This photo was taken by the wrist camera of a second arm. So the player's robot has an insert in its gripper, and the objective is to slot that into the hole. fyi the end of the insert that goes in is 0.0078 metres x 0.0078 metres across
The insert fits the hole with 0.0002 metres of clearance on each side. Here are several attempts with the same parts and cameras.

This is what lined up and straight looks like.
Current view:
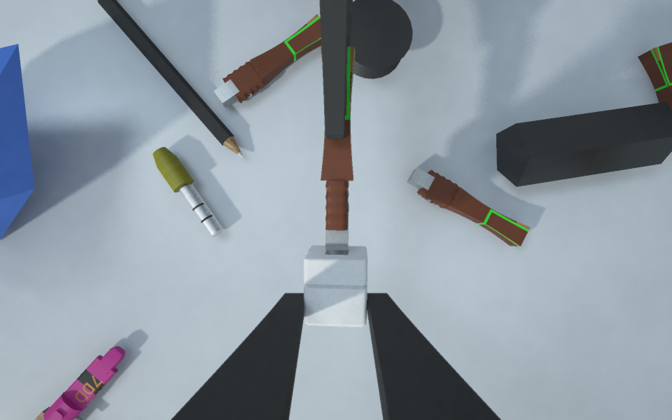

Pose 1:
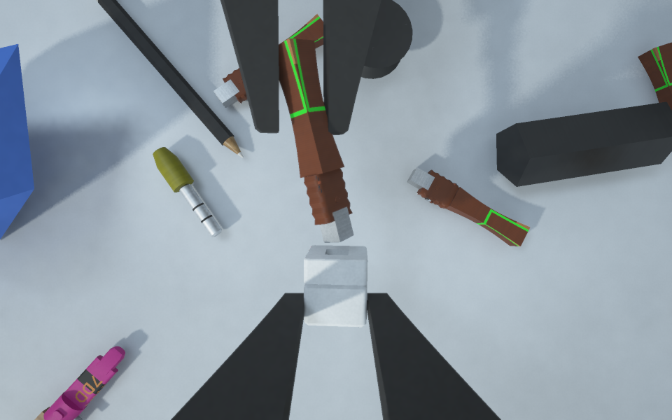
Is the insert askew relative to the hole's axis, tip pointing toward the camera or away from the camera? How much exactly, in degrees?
away, 1°
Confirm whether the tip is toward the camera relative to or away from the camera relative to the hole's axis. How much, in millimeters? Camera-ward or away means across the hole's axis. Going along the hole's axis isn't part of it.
toward, 1.2 mm
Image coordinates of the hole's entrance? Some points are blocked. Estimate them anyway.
(337, 252)

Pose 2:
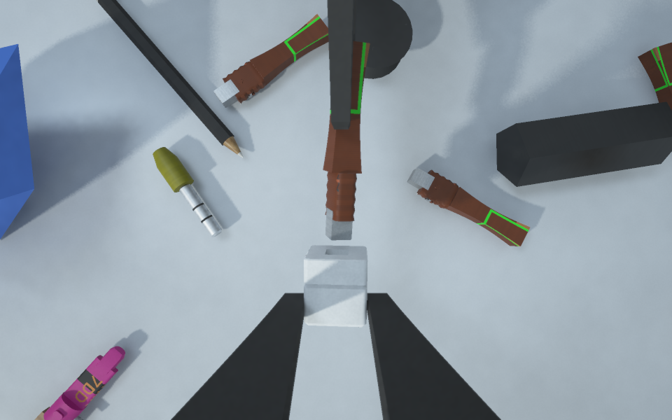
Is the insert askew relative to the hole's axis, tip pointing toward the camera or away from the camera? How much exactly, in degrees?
away, 2°
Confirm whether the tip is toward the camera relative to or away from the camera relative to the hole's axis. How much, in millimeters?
away, 4.5 mm
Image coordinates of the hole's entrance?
(337, 252)

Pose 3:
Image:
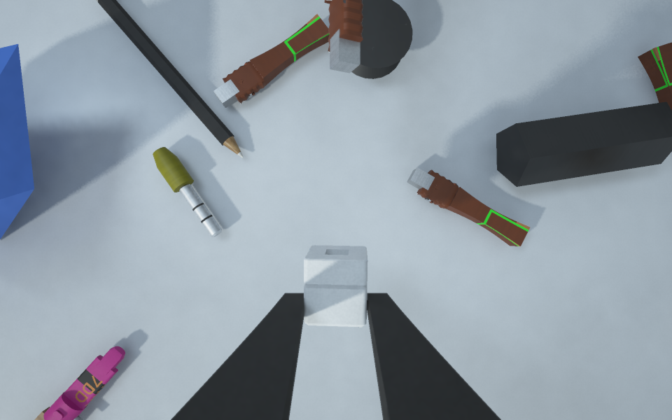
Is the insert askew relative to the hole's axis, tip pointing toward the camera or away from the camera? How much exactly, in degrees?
toward, 11°
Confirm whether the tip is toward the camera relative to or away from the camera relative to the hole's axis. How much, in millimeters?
toward, 0.2 mm
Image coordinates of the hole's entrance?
(337, 252)

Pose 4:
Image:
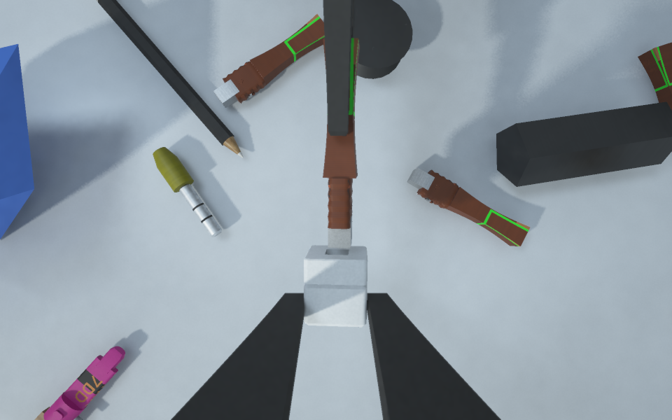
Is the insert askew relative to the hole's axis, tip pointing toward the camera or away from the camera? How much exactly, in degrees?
away, 2°
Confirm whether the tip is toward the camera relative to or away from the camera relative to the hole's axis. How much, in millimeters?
toward, 2.4 mm
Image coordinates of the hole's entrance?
(337, 252)

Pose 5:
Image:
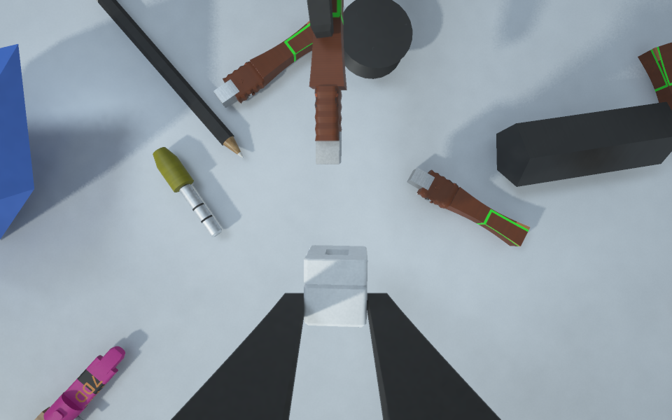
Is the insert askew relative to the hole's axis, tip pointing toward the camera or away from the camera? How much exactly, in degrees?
away, 3°
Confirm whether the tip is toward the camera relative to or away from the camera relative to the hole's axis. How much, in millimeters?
toward, 4.9 mm
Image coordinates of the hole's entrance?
(337, 252)

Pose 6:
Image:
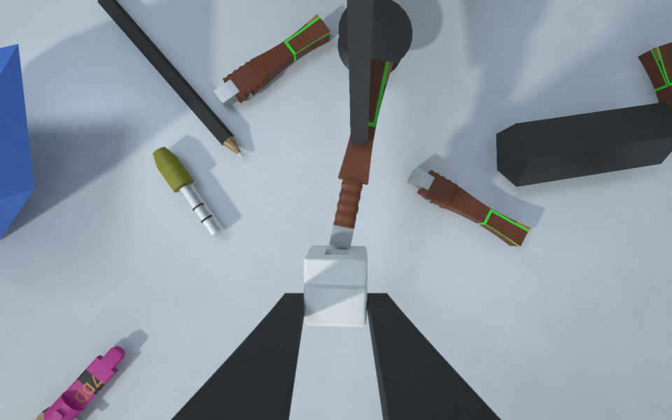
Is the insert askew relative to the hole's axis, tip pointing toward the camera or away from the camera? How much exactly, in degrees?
toward, 6°
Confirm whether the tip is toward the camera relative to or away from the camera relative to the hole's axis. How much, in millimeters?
away, 4.5 mm
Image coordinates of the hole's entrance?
(337, 252)

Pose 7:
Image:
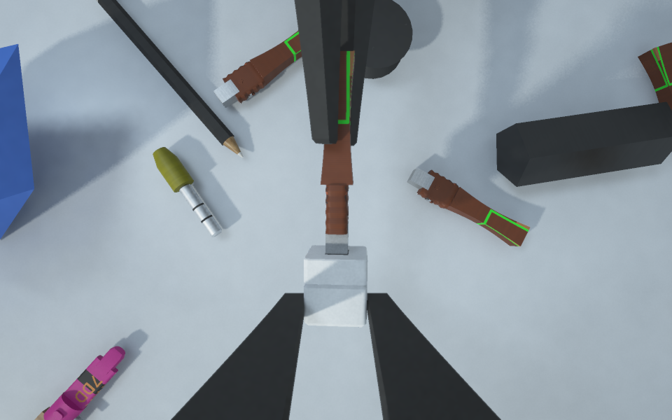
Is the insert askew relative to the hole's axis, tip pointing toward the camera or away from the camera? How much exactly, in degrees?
0°
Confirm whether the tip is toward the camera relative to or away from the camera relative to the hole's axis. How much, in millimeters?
away, 0.1 mm
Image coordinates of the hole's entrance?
(337, 252)
